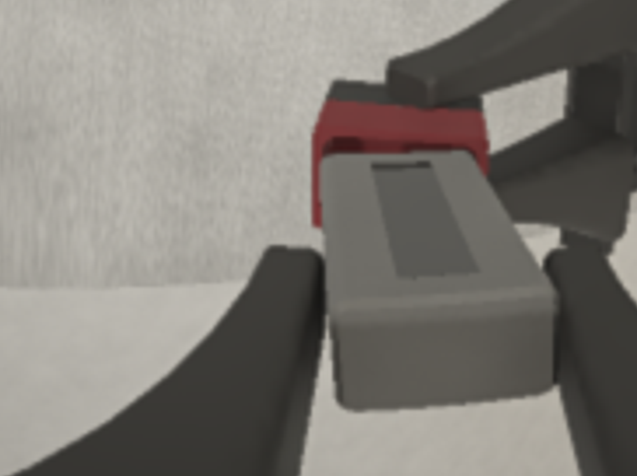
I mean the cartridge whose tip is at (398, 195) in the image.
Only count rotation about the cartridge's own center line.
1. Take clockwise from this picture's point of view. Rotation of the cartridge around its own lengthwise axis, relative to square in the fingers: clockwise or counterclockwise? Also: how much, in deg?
counterclockwise, 0.4°
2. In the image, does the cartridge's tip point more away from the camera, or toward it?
away
